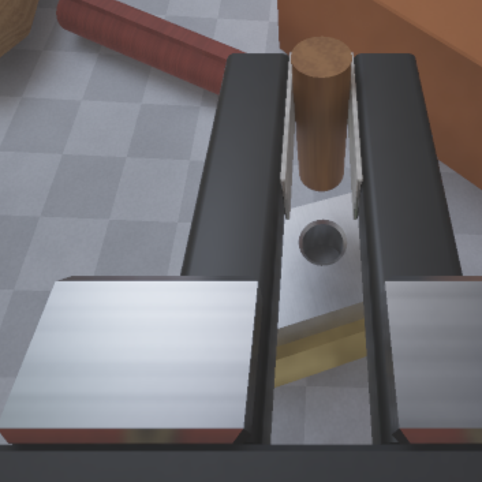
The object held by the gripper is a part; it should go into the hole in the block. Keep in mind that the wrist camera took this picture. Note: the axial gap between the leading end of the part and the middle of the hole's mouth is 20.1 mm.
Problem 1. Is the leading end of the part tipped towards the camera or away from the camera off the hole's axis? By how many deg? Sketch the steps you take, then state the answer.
If it were straight, the part would be seen about 33° from end-on
It's seen about 33° from end-on
Its tail end leans 33 - 33 = 0°
Answer: 0°
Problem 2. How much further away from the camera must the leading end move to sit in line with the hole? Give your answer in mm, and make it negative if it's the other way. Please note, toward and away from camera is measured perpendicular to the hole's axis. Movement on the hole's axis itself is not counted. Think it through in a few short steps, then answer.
Leading end at [321, 172], hole at [322, 241]
Gap along the axis ≈ 20.1 mm
Pushed straight in, it lands at [321, 213]
Its miss has a component of 27.9 px away from the camera
Scale that way ≈ 3.6 px/mm
Offset = 27.9 / 3.6 = 7.7 mm
Answer: -7.7
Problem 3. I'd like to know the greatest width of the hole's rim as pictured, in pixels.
42 px
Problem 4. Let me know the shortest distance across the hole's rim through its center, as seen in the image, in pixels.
40 px
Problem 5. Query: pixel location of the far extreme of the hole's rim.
[322, 222]
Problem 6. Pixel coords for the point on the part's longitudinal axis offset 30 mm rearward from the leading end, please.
[321, 78]
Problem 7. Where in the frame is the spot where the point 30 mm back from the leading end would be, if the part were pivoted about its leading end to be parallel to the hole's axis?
[321, 78]
